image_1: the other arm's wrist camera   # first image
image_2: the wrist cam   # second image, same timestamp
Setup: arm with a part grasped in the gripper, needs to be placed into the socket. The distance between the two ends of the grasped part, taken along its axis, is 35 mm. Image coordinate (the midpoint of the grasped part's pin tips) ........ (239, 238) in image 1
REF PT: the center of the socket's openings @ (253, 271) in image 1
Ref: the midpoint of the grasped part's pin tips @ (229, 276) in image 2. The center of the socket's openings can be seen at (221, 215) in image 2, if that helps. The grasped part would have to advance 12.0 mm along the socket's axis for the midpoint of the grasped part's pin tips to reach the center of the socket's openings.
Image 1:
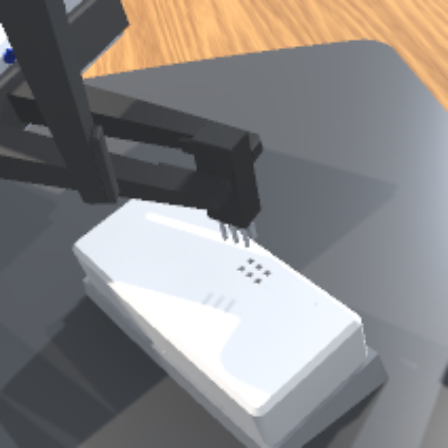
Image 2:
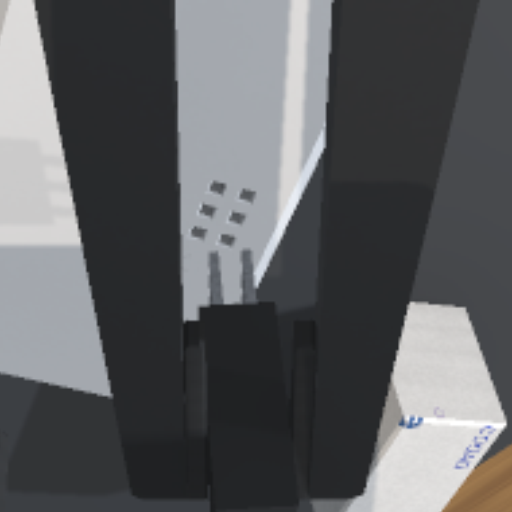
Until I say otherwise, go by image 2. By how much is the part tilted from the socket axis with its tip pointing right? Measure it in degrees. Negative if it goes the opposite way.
-4
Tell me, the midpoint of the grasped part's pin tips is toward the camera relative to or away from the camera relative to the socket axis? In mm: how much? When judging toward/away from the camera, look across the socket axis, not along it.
Toward, 2.0 mm
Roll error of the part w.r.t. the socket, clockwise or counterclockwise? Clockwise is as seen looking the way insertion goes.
Counterclockwise
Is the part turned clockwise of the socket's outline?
No.
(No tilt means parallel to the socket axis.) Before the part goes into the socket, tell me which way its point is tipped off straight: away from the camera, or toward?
Toward
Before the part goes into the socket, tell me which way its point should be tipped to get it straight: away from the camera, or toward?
Away
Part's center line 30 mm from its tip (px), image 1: (222, 152)
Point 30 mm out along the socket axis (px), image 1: (228, 195)
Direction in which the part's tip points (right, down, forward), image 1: [0.09, 0.68, 0.73]
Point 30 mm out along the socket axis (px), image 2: (220, 413)
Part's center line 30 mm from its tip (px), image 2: (252, 500)
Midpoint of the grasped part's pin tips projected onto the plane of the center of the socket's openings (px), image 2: (229, 201)
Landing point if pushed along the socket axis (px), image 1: (249, 266)
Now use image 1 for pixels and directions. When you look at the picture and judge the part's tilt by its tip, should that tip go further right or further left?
The tip should go further right.
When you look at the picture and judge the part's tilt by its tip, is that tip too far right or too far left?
The tip is too far left.
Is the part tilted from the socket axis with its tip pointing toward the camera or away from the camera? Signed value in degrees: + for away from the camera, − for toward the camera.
-1
